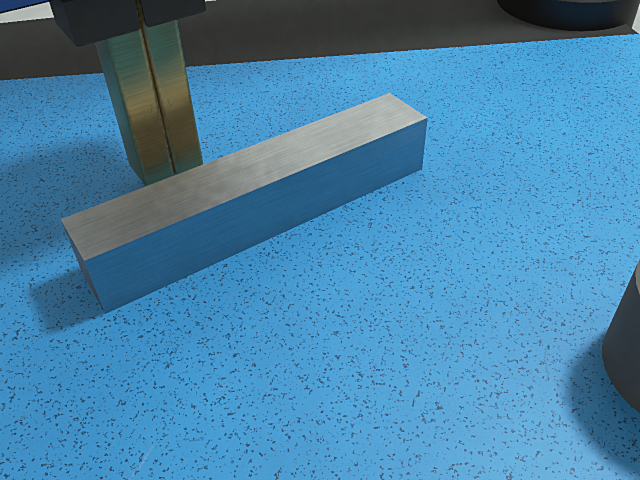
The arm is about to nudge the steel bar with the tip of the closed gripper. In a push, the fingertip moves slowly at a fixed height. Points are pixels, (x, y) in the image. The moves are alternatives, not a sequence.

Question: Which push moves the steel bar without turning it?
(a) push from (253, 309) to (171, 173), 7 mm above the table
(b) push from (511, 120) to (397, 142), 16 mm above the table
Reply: (b)

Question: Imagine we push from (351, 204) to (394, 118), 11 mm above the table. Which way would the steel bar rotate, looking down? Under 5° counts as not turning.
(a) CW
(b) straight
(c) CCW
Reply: c

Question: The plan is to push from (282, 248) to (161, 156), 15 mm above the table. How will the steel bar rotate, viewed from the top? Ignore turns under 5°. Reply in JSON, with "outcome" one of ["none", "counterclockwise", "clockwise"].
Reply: {"outcome": "clockwise"}

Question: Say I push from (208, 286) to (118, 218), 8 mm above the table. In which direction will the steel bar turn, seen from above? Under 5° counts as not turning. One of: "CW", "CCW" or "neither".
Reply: CW

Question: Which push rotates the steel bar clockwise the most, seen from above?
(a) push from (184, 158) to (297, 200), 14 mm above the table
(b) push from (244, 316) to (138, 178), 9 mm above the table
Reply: (b)

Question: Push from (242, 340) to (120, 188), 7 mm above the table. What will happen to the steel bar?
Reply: It slides, and turns clockwise by about 45° (seen from above).
